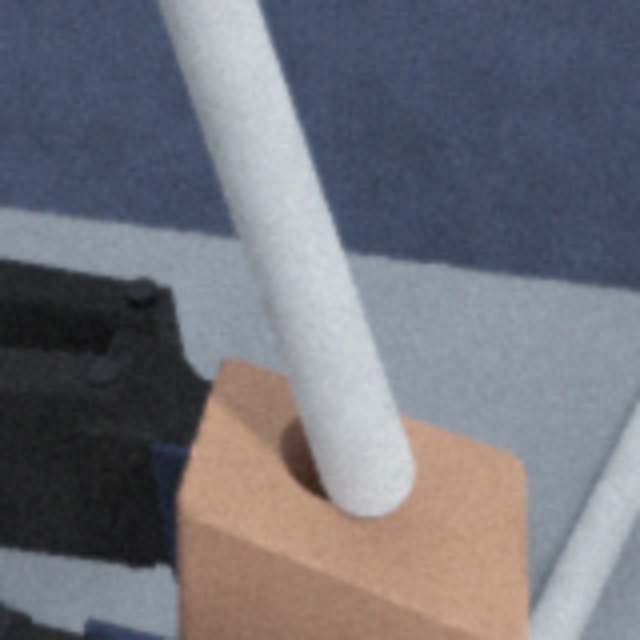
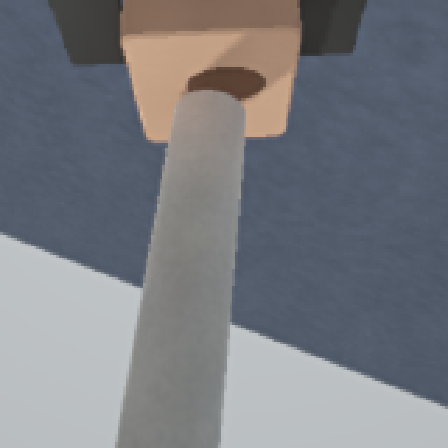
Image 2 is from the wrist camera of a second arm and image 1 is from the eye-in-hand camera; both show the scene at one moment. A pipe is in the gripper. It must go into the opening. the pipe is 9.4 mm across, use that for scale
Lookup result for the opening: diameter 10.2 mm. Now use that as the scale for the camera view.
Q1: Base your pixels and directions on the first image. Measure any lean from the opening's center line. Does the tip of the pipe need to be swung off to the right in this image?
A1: No.
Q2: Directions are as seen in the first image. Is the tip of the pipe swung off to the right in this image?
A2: Yes.
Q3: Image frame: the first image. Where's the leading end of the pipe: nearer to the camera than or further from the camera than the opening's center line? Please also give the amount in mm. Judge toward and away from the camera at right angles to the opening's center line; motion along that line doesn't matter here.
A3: 3 mm nearer
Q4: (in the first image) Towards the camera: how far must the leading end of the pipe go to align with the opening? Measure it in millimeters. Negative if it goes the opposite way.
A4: -3
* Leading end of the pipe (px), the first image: [367, 468]
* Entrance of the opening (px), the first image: [330, 456]
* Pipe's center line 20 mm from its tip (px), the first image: [302, 279]
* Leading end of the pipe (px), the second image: [210, 114]
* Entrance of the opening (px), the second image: [226, 85]
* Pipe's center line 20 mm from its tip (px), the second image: [192, 255]
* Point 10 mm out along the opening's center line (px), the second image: [230, 161]
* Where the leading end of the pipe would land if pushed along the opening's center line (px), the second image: [209, 99]
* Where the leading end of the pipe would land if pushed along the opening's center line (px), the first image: [367, 489]
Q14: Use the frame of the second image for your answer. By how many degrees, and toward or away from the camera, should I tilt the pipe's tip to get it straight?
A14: 17 degrees, toward the camera.
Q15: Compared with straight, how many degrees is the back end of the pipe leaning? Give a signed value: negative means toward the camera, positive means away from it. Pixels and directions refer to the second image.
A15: -17°
